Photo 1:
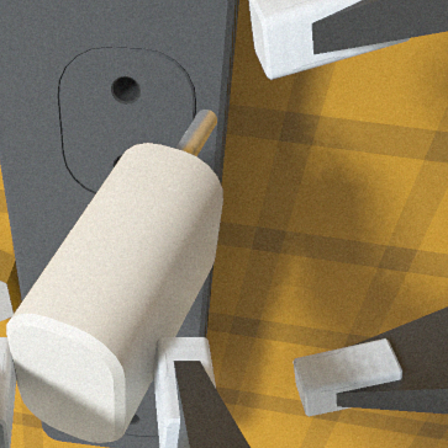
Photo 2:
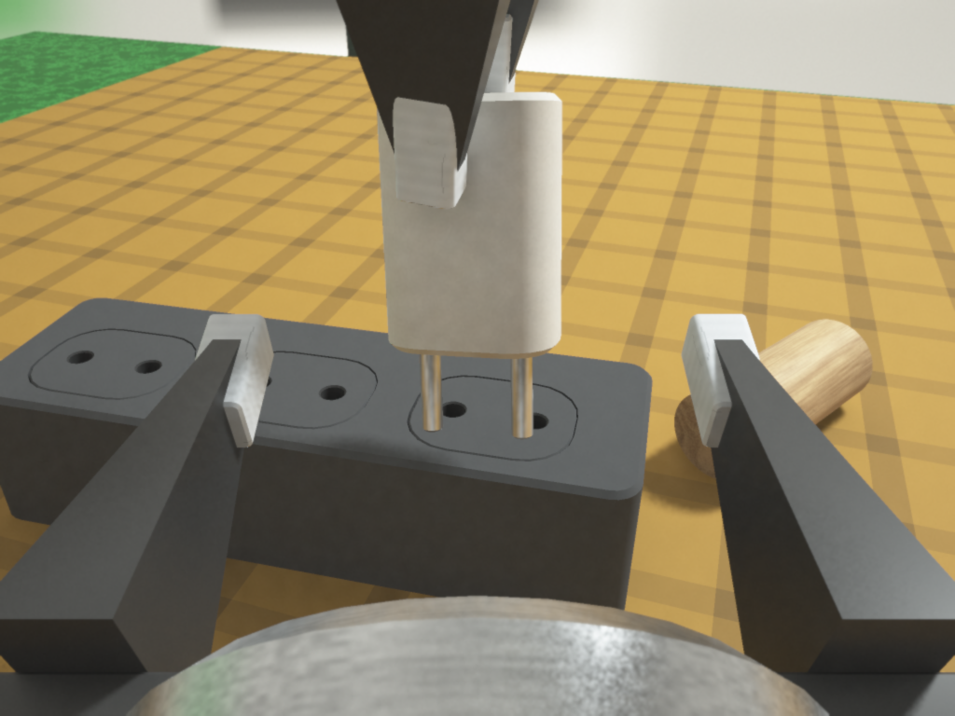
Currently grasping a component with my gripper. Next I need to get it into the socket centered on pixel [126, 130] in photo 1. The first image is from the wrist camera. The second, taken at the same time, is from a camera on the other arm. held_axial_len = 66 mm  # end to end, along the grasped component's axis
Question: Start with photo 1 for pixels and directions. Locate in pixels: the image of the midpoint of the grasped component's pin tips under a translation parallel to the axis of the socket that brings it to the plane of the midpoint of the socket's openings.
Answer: (207,134)
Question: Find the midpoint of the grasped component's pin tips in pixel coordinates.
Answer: (204,154)
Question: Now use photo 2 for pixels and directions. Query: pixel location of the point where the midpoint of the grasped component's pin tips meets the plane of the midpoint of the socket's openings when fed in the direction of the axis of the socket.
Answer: (476,463)
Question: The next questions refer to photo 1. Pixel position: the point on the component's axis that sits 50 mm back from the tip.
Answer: (103,322)
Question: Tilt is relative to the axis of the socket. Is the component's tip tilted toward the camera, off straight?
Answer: Yes.
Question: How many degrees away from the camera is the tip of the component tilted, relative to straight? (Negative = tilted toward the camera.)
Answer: -8°
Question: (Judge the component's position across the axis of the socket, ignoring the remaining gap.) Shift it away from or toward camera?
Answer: Away
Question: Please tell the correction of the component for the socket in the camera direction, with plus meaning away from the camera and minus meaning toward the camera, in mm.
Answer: +3 mm
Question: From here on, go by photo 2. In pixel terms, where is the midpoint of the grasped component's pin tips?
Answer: (476,432)
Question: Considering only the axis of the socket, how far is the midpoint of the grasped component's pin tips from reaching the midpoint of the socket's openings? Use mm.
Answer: 8 mm
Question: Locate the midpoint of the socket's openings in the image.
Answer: (493,415)
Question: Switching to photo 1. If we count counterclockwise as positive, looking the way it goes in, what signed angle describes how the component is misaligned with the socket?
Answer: -3°
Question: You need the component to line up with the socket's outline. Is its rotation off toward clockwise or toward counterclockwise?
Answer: It's off toward clockwise.
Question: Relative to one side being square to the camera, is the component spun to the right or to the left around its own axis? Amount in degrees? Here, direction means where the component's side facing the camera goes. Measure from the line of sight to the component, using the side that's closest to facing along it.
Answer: left, 20°
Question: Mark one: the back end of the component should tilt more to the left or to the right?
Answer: right
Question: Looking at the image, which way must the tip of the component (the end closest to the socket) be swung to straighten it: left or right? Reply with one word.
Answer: left
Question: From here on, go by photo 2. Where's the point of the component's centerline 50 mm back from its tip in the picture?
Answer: (471,183)
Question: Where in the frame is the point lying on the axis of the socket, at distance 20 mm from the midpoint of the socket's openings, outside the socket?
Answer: (495,339)
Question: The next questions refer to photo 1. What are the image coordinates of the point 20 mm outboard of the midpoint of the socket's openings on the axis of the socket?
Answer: (111,182)
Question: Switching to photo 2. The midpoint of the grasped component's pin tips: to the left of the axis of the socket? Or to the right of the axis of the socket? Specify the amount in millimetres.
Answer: left, 4 mm
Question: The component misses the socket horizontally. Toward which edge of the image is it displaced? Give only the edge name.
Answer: left
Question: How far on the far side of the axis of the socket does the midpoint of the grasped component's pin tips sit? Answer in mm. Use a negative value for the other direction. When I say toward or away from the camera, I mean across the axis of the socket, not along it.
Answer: -18
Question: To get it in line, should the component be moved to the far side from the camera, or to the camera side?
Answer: To the far side from the camera, 18 mm.
